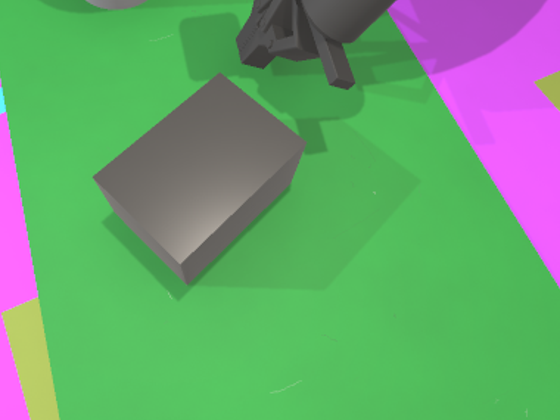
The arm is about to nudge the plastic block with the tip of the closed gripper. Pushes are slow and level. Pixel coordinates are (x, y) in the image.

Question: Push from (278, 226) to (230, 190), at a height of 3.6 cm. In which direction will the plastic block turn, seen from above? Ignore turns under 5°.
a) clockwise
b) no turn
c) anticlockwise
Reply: b
